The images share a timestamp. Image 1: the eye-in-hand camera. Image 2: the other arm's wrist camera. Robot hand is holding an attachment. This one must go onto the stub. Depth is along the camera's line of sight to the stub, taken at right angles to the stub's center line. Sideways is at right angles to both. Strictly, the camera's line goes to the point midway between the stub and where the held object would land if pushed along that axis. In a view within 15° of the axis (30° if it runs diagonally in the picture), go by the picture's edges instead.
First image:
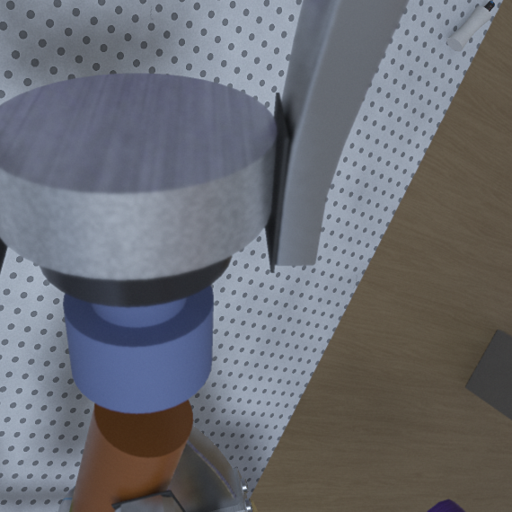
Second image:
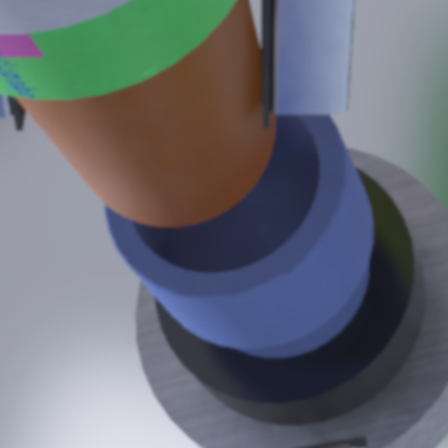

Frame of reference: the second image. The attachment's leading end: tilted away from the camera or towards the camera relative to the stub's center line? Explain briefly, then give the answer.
Leading end at [221, 178]
50 mm back along its center line: [311, 319]
If it were straight, that would be at [256, 259]
The difference has a component of 79.4 px towards the camera
At about 6.35 px/mm, that's 79.4 / 6.35 = 12.5 mm
Its tail end leans asin(12.5 / 50) = 14° that way, so its leading end points away from the camera
=> Away

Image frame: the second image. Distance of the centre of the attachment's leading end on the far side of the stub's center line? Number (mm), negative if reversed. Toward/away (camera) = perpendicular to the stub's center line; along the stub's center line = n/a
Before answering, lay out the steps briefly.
The second image: leading end at [221, 178], stub at [173, 126]
The first image: leading end at [142, 361], stub at [144, 412]
Let g be the gap along the axis, d the offset away from the second image's camera, and s the offset to the right in the second image
s ≈ 2.6 mm
In the second image it looks 8.4 mm out along the axis: 0.33 g - 0.94 d + 0.03 s = 8.4
In the first image it looks 10.3 mm out along the axis: 0.58 g - 0.03 d + 0.81 s = 10.3
Solving: g = 13.9 mm, d = -4.0 mm
=> -4.0

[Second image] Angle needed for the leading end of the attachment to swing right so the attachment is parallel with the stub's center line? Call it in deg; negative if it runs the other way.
+4
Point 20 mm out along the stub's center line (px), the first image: [161, 358]
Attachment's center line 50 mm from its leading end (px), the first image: [131, 156]
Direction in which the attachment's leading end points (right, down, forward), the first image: [-0.01, 0.84, 0.55]
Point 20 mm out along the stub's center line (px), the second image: [195, 172]
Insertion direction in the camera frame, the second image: [-0.10, -0.32, -0.94]
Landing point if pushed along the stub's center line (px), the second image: [208, 147]
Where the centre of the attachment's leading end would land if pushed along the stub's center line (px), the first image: [131, 397]

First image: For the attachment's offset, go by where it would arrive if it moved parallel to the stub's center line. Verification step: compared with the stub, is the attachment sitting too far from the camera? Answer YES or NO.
YES

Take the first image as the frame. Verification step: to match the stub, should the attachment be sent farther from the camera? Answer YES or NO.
NO
